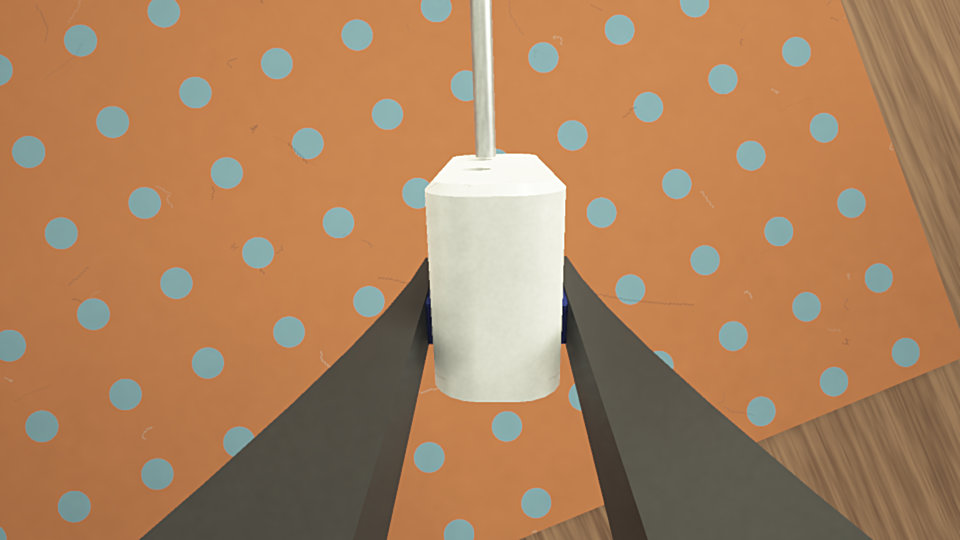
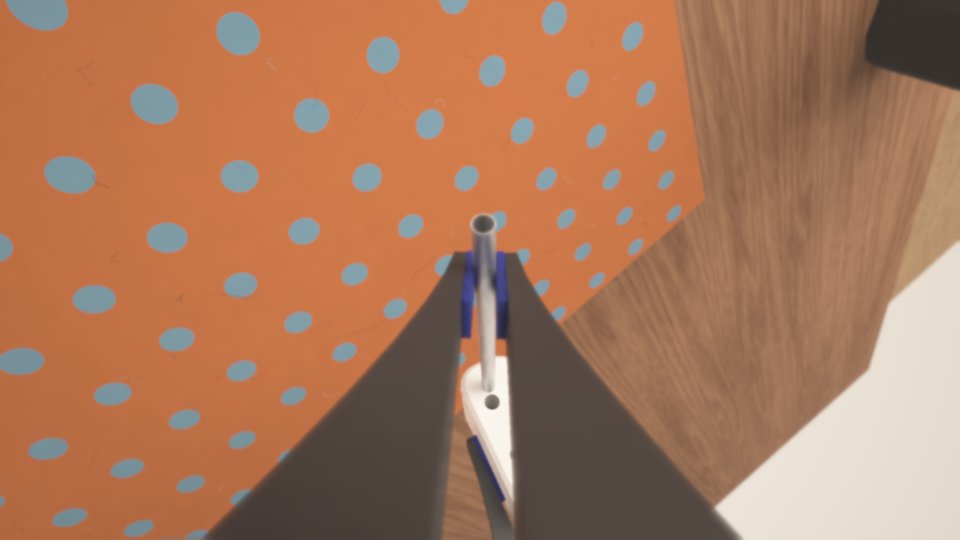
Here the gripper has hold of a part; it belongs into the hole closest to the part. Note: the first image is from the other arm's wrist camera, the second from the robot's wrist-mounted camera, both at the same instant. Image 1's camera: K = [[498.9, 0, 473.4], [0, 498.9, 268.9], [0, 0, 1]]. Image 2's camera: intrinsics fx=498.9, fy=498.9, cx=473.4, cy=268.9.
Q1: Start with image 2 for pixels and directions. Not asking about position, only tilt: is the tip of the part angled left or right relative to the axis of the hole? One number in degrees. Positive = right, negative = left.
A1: +1
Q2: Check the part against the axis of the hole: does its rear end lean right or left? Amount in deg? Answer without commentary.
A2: 1 degree left
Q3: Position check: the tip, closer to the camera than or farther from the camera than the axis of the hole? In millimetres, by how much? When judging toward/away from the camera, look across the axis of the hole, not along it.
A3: 4.9 mm farther
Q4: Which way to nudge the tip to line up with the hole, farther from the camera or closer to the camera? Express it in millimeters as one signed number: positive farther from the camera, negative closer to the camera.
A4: -4.9
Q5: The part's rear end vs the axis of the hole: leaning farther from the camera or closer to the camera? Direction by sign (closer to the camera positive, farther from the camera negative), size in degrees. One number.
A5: 0
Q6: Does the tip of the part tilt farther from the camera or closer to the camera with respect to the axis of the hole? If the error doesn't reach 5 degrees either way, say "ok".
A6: ok
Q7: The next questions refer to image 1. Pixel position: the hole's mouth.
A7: x=479, y=159
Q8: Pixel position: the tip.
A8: x=485, y=156
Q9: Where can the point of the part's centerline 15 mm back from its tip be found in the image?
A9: x=483, y=80
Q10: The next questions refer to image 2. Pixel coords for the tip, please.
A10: x=488, y=386
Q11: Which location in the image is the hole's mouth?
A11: x=492, y=402
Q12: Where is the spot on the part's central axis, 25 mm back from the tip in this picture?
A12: x=487, y=358
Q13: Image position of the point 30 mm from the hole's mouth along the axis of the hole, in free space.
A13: x=493, y=369
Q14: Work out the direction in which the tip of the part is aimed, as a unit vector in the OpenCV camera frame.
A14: [0.04, 0.51, 0.86]
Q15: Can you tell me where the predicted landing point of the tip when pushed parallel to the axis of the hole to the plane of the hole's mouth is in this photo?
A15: x=488, y=386
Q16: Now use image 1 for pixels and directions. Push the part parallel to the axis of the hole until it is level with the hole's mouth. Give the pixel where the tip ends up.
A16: x=485, y=157
